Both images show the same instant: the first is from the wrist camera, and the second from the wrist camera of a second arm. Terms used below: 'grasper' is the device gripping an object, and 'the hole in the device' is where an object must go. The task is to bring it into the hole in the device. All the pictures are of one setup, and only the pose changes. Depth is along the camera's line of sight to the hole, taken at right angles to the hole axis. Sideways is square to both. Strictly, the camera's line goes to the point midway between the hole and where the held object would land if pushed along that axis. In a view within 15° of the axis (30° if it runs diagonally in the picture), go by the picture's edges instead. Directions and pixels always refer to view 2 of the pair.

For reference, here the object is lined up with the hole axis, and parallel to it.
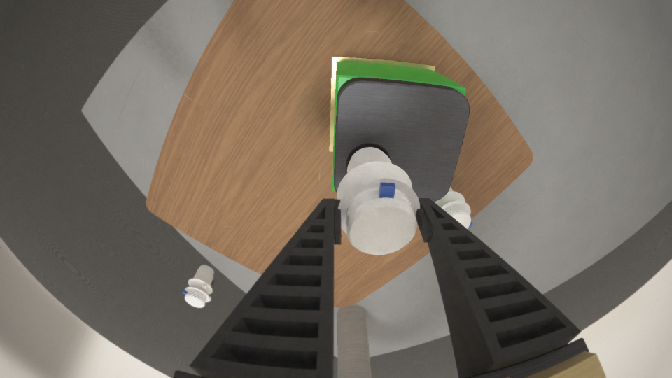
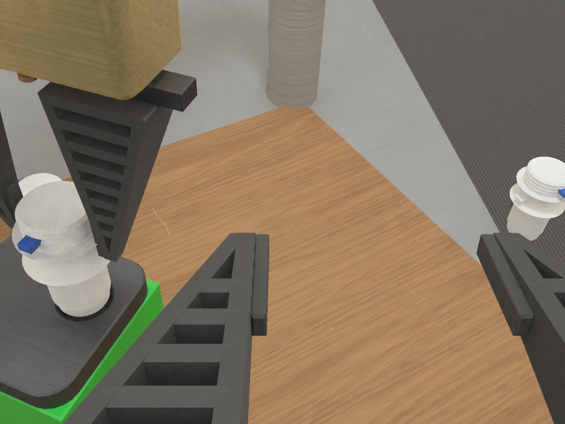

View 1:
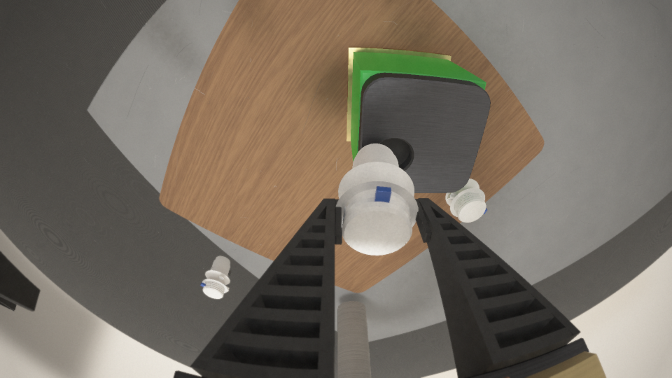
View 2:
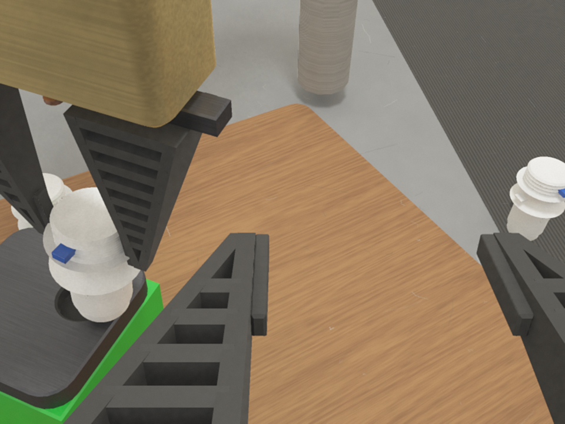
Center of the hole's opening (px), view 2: [84, 297]
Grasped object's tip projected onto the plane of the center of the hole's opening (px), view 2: [105, 305]
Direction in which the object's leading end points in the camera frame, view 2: [-0.14, 0.67, 0.73]

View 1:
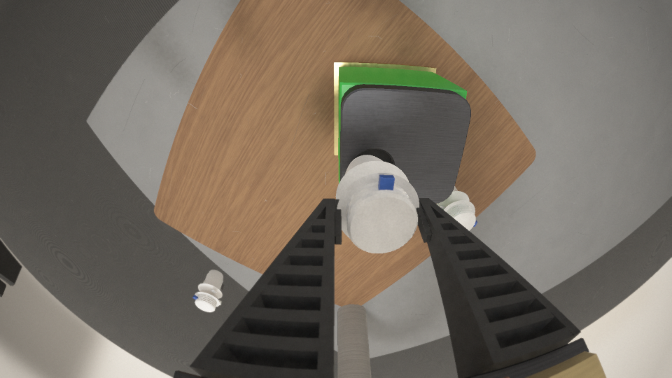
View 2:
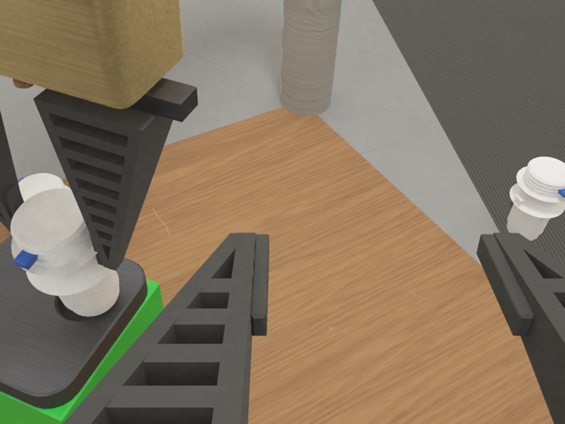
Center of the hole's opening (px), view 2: [84, 297]
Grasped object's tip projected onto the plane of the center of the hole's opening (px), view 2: [95, 298]
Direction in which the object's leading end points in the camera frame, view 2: [0.04, 0.61, 0.79]

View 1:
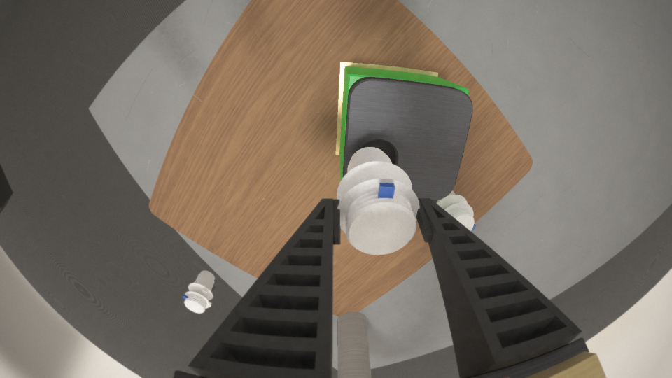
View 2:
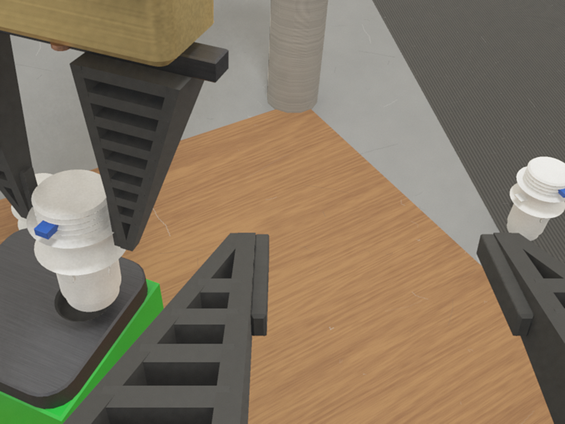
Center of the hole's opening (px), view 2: [84, 297]
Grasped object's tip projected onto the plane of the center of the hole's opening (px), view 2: [96, 301]
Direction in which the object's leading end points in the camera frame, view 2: [-0.07, 0.75, 0.66]

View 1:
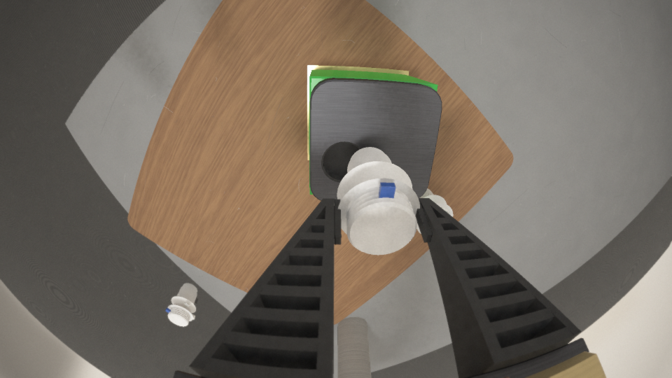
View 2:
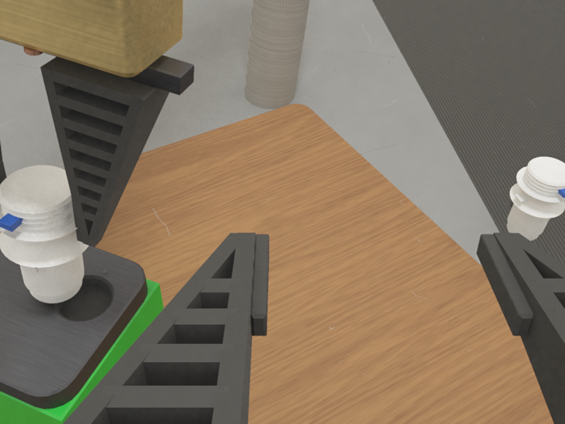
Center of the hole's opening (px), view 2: [84, 297]
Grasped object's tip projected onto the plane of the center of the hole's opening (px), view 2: [57, 288]
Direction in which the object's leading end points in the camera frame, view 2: [-0.13, 0.74, 0.66]
